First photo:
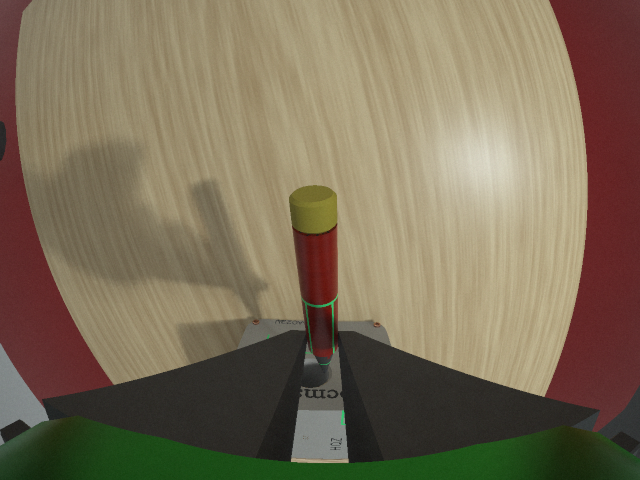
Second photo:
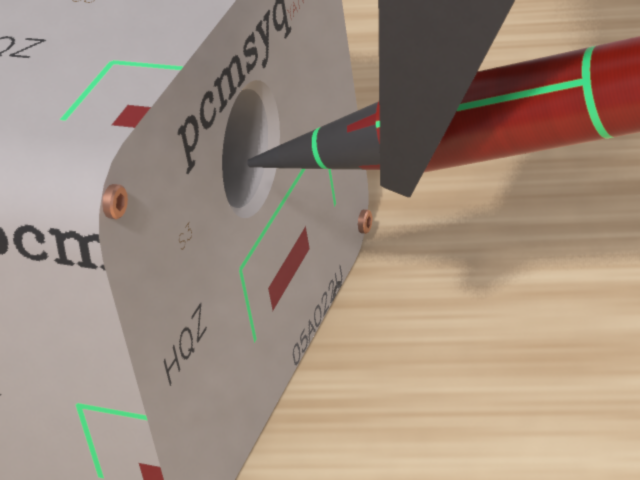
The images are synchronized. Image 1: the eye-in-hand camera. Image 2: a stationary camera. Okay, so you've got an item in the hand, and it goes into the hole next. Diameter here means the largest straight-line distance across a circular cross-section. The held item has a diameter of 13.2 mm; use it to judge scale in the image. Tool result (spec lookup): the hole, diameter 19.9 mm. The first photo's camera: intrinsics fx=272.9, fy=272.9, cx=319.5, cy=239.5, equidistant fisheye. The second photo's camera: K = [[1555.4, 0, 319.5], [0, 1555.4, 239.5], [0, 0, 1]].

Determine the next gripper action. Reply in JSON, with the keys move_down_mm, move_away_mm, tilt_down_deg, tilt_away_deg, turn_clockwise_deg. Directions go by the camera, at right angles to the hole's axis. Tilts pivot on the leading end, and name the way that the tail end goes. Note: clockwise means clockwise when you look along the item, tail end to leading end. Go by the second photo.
{"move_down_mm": -2.3, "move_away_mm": 7.8, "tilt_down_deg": 15, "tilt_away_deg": 8, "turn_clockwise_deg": 0}
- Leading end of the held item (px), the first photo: [324, 372]
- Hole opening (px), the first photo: [310, 372]
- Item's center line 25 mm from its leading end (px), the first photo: [323, 346]
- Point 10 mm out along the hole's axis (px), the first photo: [310, 358]
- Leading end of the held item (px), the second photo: [249, 163]
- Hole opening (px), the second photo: [252, 149]
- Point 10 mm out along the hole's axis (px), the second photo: [307, 155]
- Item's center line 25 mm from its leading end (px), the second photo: [387, 135]
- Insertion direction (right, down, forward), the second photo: [-0.93, -0.12, 0.36]
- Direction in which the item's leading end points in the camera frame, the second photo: [-0.86, 0.15, 0.48]
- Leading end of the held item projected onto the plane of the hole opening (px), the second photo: [230, 161]
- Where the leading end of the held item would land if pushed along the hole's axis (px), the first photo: [324, 376]
